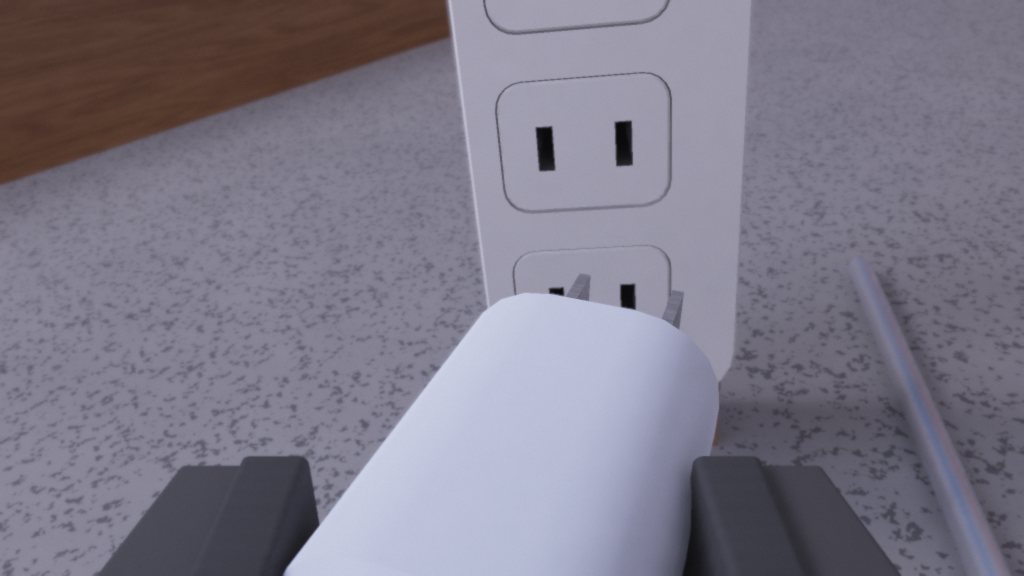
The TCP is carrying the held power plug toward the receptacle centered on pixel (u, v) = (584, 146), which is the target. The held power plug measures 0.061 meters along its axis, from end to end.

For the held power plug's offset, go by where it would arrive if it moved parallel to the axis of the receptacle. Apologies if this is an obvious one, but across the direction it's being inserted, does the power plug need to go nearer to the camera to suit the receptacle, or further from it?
nearer
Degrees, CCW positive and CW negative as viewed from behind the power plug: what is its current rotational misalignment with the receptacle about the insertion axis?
-6°
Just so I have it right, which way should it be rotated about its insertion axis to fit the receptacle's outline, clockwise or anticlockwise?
Anticlockwise
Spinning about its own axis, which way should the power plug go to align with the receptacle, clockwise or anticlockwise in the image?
It should go anticlockwise.
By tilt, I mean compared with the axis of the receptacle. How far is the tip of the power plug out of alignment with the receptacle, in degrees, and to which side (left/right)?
17 degrees, right
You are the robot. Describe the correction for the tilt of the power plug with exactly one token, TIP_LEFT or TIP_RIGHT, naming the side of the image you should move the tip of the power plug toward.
TIP_LEFT
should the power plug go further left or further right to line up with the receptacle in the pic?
further left
